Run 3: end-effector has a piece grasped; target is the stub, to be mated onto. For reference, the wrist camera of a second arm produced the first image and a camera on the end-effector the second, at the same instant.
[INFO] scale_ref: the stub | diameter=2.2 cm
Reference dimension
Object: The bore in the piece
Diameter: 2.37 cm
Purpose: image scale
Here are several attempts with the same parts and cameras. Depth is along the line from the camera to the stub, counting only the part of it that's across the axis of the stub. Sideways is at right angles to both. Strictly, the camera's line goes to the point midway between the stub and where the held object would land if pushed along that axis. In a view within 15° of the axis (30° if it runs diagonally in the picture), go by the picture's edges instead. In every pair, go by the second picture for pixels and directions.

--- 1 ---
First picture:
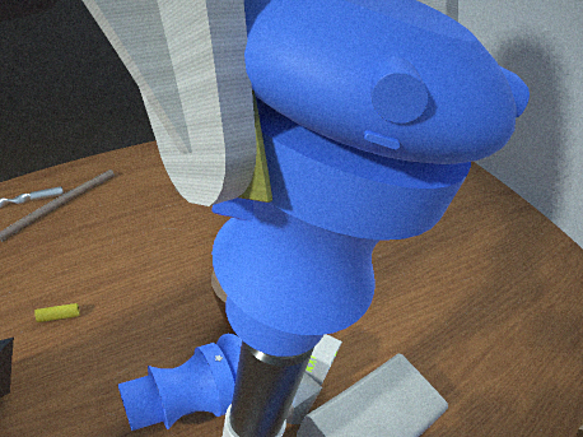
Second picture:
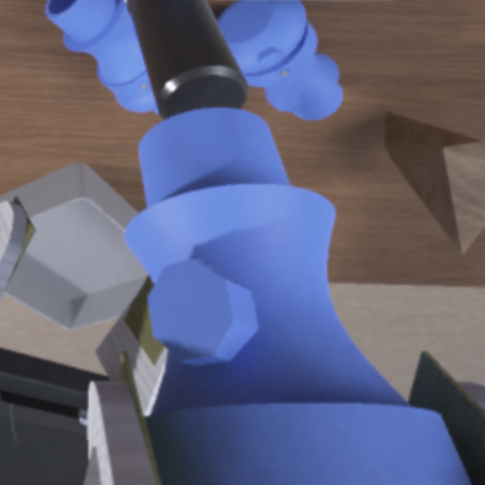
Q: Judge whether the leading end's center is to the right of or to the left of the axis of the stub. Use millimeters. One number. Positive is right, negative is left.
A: -3
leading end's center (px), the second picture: [202, 143]
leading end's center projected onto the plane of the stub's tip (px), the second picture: [188, 104]
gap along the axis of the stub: 12 mm

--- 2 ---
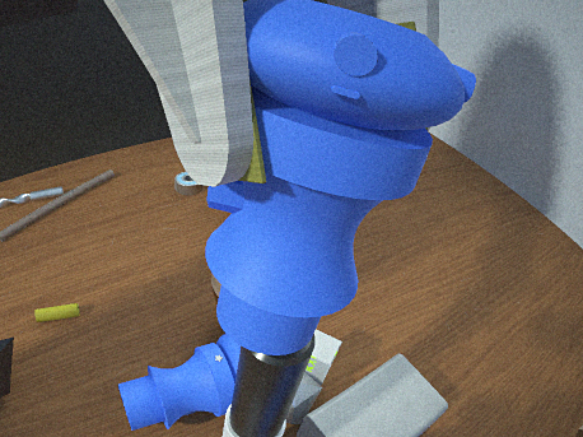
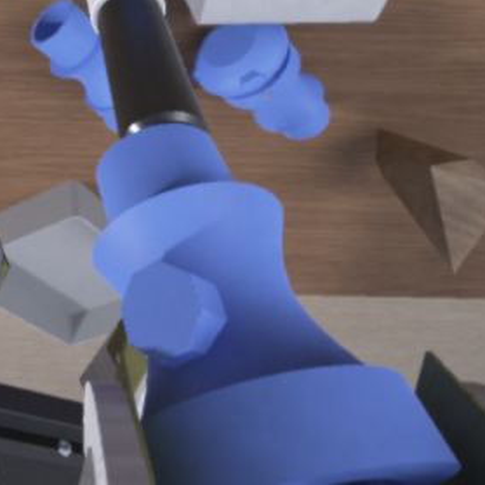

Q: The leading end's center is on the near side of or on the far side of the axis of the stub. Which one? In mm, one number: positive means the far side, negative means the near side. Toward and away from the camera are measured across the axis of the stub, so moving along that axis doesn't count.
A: -4

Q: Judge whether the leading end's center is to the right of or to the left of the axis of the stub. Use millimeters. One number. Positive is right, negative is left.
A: -4
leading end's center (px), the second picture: [154, 164]
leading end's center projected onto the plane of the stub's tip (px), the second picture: [148, 140]
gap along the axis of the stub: 8 mm

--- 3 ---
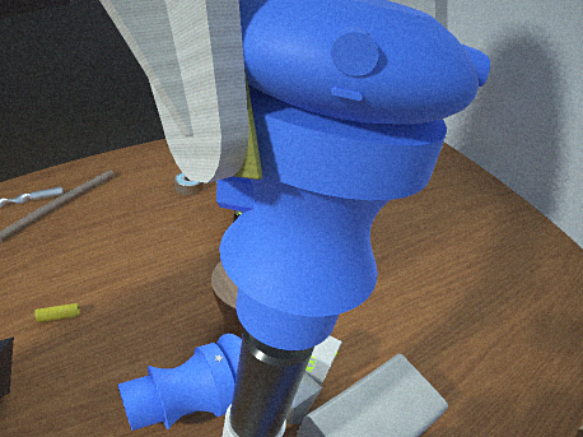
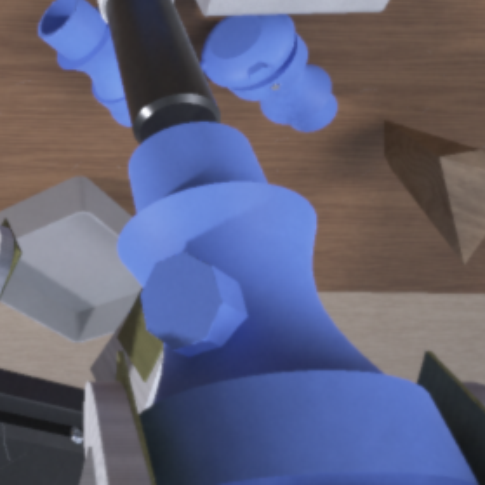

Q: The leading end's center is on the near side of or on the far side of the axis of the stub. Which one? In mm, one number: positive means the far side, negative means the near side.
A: 0

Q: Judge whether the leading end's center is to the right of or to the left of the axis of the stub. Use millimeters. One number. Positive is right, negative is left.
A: 0
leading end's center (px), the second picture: [188, 162]
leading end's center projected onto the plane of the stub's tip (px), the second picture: [177, 129]
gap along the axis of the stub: 10 mm

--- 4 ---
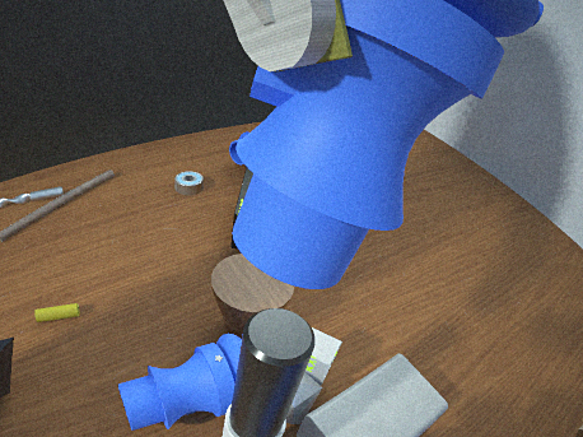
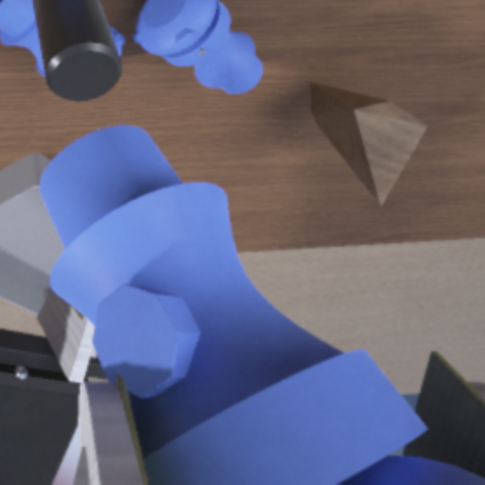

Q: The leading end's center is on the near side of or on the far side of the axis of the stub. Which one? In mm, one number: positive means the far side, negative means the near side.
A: -2

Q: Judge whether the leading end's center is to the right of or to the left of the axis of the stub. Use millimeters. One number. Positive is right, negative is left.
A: -3
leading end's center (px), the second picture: [96, 167]
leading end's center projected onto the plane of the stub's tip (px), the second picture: [73, 74]
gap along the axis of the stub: 32 mm

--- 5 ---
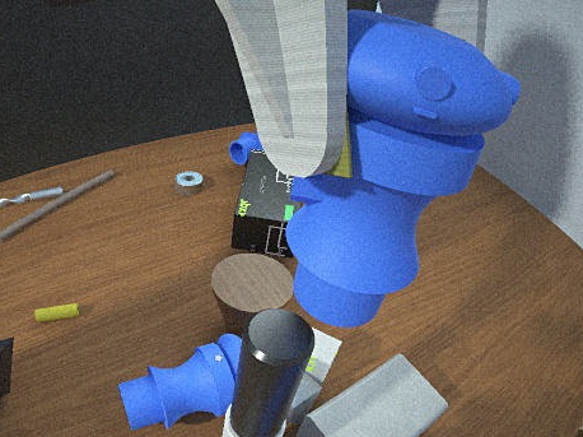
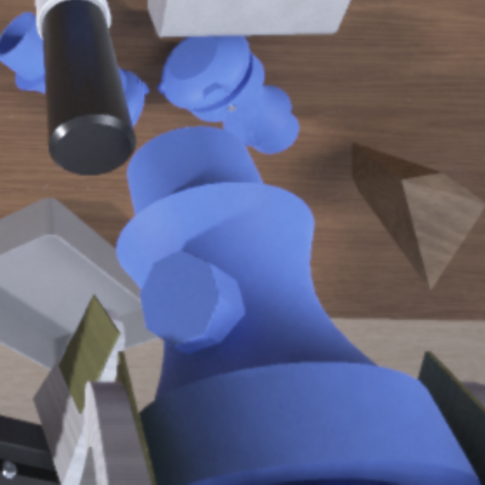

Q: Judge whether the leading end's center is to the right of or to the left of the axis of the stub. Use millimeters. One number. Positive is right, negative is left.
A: 21
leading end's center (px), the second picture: [186, 167]
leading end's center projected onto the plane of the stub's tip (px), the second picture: [180, 149]
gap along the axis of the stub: 6 mm
